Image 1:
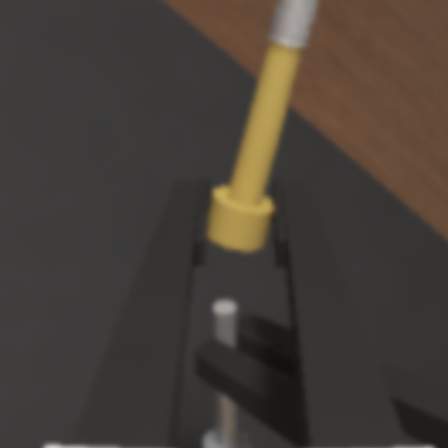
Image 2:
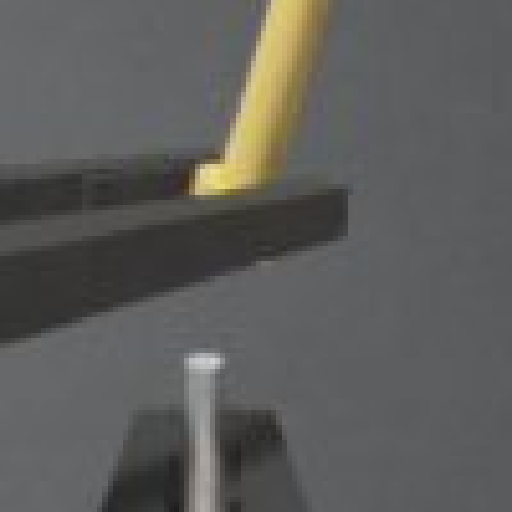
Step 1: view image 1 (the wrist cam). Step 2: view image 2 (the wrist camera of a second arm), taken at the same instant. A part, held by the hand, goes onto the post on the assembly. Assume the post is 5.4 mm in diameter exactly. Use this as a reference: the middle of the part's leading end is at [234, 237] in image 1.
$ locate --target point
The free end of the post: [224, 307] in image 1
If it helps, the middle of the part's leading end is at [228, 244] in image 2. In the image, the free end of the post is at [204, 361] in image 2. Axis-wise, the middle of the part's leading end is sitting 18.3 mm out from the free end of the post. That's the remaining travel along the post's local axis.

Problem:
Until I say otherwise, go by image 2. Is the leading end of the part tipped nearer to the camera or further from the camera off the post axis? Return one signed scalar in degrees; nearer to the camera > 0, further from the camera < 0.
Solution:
-5
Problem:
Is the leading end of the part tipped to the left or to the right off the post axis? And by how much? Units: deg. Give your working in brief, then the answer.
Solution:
Leading end at [228, 244]
30 mm back along its center line: [286, 47]
If it were straight, that would be at [229, 36]
The difference has a component of 56.3 px to the right
At about 7.4 px/mm, that's 56.3 / 7.4 = 7.6 mm
Its rear end leans asin(7.6 / 30) = 15° that way, so its leading end points to the left
Answer: Left, 15 degrees
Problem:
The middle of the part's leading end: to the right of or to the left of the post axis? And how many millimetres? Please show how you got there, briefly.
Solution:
Leading end at [228, 244], post at [204, 361]
Gap along the axis ≈ 18.3 mm
Pushed straight on, it lands at [227, 361]
Its miss has a component of 22.4 px to the right
Scale that way ≈ 6.71 px/mm
Offset = 22.4 / 6.71 = 3.3 mm
Answer: Right, 3.3 mm
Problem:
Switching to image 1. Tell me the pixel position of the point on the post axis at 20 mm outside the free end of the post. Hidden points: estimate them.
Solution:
[224, 236]
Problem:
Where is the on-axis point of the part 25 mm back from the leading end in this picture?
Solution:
[261, 135]
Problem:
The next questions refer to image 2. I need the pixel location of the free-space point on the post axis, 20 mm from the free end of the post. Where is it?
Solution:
[204, 233]
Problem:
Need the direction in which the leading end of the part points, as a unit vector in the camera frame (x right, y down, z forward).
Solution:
[-0.25, 0.85, 0.47]
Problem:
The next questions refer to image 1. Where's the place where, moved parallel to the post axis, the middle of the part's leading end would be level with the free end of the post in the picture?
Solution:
[234, 301]
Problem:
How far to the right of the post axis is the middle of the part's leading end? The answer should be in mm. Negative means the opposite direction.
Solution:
2.3
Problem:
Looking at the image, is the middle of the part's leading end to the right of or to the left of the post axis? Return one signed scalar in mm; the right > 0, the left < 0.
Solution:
2.3
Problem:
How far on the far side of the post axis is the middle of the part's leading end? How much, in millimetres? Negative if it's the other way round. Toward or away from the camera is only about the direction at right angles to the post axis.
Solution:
2.4
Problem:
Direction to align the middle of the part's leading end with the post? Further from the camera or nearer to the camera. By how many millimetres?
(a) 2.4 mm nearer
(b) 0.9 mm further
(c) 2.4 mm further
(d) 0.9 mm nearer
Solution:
a
